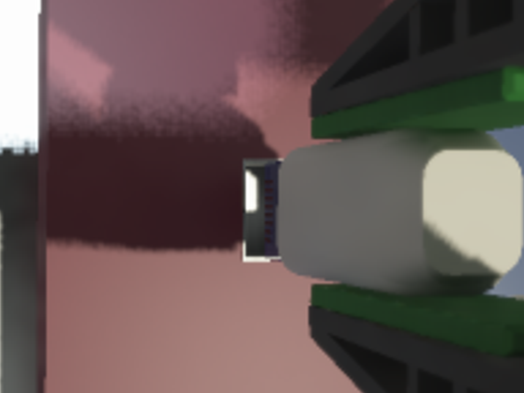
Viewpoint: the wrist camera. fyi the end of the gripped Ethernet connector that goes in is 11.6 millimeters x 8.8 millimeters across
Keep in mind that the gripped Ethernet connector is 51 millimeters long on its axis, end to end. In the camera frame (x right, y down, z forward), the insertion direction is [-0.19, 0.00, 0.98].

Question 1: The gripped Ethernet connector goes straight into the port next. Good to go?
Yes. It's lined up and straight, so push it straight in.

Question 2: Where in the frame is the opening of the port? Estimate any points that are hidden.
(272, 209)

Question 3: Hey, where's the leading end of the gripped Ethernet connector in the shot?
(290, 211)

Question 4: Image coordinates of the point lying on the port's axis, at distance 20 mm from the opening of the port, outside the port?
(320, 210)

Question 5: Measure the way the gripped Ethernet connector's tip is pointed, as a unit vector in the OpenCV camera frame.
[-0.19, 0.00, 0.98]

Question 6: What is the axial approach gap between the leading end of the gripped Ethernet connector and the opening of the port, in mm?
8.2 mm

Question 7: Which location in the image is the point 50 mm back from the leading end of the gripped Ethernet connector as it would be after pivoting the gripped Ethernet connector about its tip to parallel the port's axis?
(470, 214)

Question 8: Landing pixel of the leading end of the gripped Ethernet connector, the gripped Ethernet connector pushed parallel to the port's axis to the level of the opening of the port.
(271, 211)
